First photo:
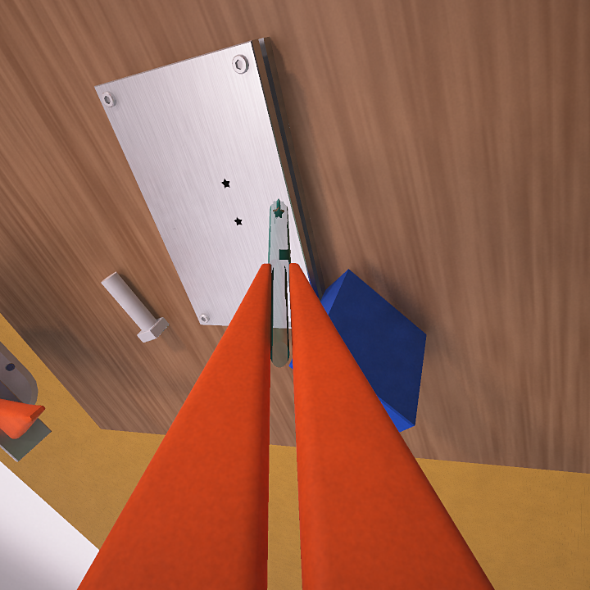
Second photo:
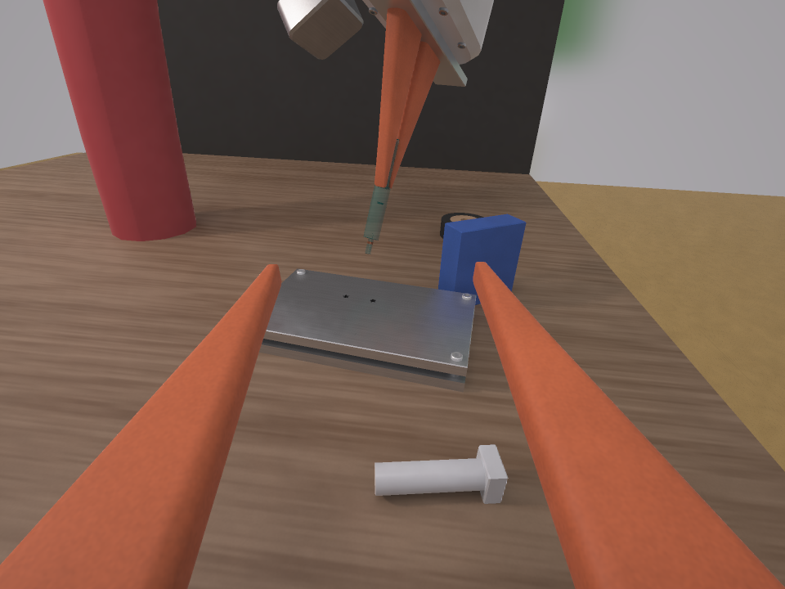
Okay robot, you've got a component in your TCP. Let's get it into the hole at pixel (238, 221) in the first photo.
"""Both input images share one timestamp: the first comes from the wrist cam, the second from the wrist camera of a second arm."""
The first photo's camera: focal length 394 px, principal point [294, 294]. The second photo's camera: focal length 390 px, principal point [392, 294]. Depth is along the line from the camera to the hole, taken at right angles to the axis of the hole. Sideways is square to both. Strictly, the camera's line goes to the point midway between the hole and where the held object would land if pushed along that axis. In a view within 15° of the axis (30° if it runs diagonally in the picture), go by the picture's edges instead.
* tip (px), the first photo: [278, 203]
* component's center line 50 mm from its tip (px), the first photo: [279, 294]
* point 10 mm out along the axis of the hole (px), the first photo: [227, 232]
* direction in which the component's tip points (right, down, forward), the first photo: [-0.04, -0.63, 0.78]
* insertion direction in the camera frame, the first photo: [0.33, -0.57, 0.75]
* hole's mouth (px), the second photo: [373, 300]
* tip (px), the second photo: [367, 253]
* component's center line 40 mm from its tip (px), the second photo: [382, 189]
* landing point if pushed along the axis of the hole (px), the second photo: [367, 276]
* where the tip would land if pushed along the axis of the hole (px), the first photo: [294, 186]
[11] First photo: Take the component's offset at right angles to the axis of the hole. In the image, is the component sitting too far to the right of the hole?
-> Yes
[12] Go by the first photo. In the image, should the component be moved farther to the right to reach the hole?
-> No
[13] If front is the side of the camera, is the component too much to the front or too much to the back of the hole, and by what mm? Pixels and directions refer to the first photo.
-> Too much to the front, 31 mm.
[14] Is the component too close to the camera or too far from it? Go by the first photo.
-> Too close
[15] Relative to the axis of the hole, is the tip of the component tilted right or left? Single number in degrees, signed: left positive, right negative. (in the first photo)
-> +17.1
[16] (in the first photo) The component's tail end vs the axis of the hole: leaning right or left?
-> right
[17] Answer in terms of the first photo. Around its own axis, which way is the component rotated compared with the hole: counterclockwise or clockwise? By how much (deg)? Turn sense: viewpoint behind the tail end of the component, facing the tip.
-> Can't tell exactly from this view: probably between 35.0° clockwise and 1.0° clockwise. I'd look again from closer, or from another side.
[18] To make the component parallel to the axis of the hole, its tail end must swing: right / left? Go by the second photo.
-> left
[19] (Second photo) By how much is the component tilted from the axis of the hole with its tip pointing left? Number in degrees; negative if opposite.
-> +12.4
